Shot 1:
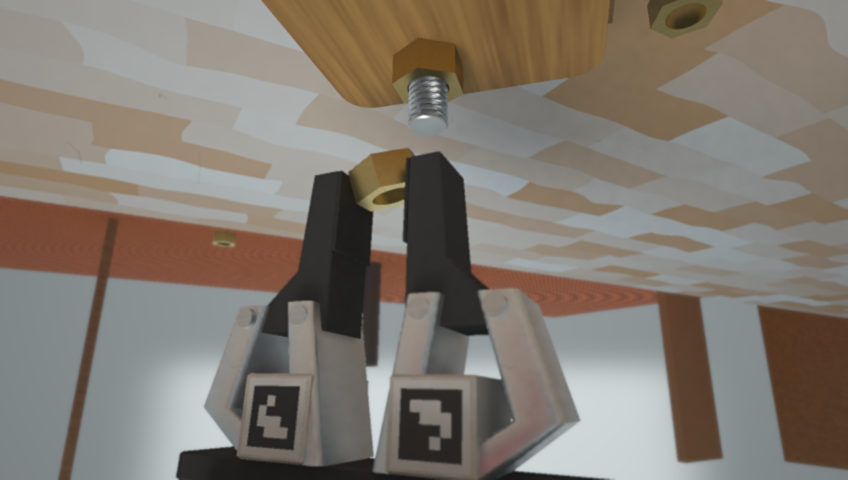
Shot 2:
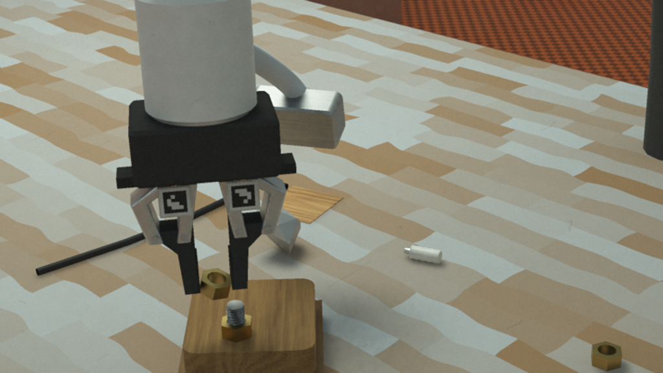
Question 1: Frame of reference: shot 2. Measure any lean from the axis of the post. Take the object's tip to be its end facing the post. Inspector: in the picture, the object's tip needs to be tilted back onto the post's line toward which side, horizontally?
Right
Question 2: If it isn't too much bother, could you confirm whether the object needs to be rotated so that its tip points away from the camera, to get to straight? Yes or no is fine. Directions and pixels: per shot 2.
No
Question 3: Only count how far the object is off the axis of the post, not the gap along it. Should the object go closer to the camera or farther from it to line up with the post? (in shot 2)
Closer
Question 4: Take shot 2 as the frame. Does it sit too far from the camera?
Yes.
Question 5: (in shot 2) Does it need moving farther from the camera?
No.
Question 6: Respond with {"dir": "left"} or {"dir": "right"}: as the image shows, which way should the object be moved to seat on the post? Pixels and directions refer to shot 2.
{"dir": "right"}
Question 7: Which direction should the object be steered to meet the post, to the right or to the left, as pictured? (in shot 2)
It should be steered to the right.
